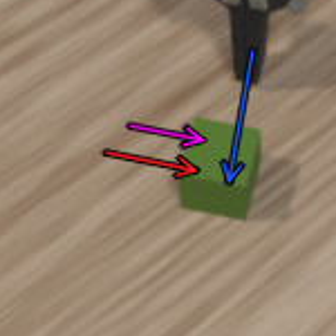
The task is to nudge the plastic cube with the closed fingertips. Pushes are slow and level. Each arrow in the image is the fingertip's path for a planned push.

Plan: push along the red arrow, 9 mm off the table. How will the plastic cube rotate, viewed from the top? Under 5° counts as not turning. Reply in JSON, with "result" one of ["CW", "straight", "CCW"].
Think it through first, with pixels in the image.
The push goes from (105, 152) to (195, 170).
In the image, it goes mostly right.
The center of mass is at (220, 169). Projected to the push's height, it's at (220, 175).
The push's line passes through the center of mass.
Pushing right, through the center of mass, slides it with almost no turn.
Answer: {"result": "straight"}
